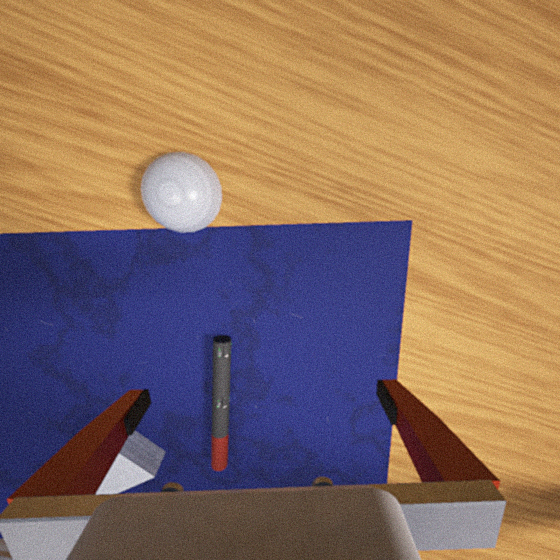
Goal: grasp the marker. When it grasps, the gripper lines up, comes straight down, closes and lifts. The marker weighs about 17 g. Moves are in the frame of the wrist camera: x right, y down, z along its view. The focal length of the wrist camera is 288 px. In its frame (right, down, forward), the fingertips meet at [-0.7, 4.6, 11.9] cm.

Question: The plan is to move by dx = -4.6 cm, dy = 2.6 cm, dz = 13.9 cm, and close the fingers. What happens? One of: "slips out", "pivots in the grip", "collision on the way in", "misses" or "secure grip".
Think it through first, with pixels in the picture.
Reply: Open fingertips: [168, 362] and [272, 358]
Their height above the table: 0.8 cm
Way in: clear.
The fingers overlap it by 0.8 cm from their tips.
Width at the pads: 1.6 cm
Once gripped, the pads press on it about 5° from head-on.
Weight: about 17 g
Center of mass: [220, 406], 4.9 cm horizontally from the middle of where it's gripped
The pads can hold that.
Answer: secure grip
